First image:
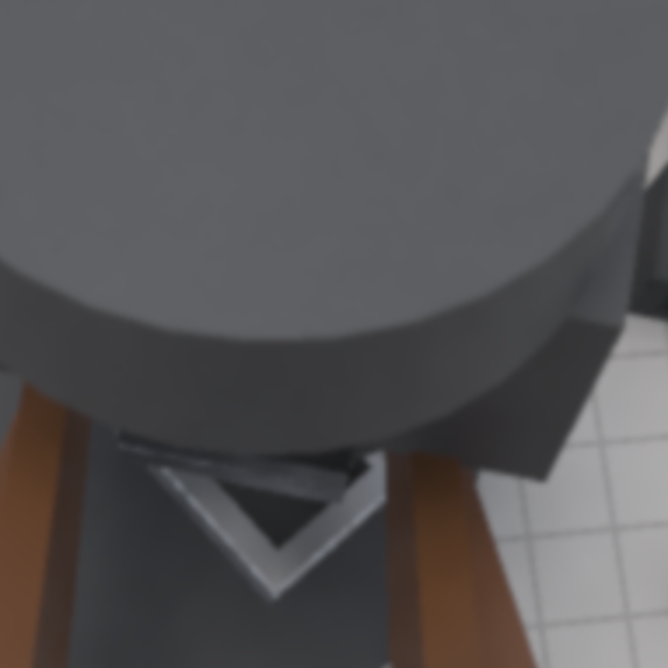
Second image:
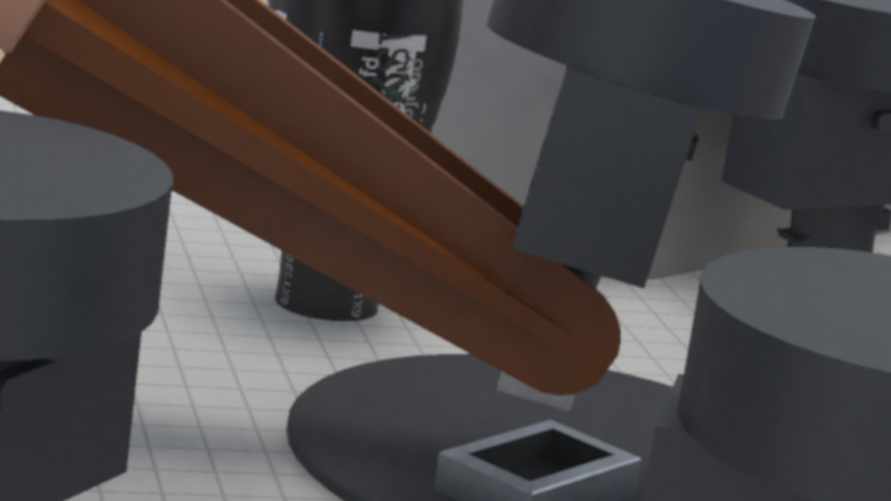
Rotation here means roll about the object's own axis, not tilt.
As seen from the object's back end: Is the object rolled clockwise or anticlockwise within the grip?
clockwise

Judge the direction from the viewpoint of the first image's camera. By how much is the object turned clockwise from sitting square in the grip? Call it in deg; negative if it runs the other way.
10.3
